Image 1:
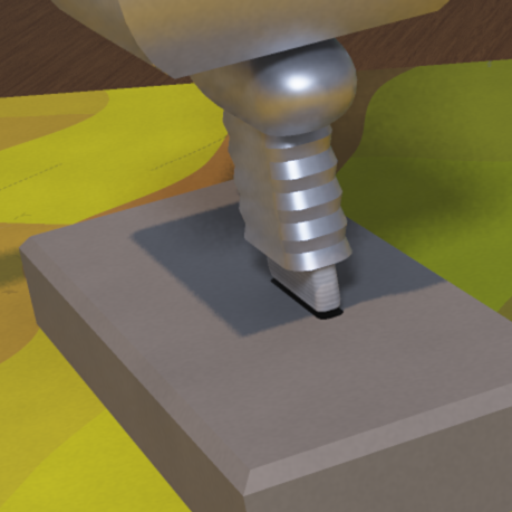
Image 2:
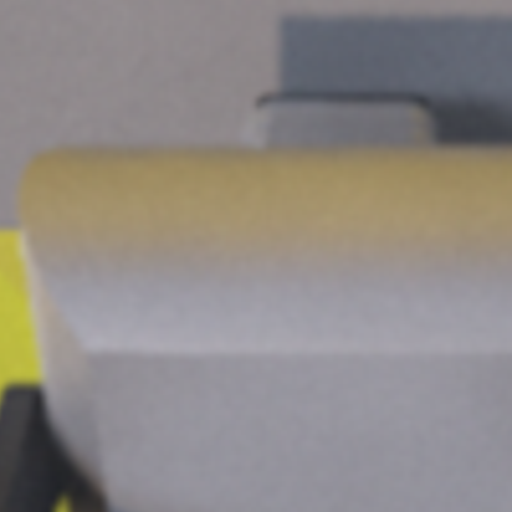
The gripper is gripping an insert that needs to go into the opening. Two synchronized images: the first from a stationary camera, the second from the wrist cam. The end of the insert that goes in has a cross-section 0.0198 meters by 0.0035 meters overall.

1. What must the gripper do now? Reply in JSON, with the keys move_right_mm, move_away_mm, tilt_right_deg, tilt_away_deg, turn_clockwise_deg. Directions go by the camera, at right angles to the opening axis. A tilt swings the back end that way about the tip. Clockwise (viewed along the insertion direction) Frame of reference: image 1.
{"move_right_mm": 0.0, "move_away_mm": 0.0, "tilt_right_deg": 0, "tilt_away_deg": 0, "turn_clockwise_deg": 0}
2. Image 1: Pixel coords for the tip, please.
[304, 289]
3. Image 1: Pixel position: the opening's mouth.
[306, 295]
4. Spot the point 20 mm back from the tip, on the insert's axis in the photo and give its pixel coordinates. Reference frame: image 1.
[280, 150]
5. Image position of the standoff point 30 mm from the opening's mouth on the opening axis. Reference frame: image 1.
[268, 84]
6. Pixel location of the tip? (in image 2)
[342, 113]
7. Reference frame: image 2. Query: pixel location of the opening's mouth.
[342, 109]
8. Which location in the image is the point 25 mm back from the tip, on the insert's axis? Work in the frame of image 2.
[337, 236]
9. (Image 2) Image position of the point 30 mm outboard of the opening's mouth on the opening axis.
[336, 259]
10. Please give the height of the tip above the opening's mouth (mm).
0.9
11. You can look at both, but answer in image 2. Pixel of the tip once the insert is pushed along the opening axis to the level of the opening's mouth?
[342, 109]
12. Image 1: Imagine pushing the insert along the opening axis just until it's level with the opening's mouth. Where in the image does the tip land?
[306, 295]
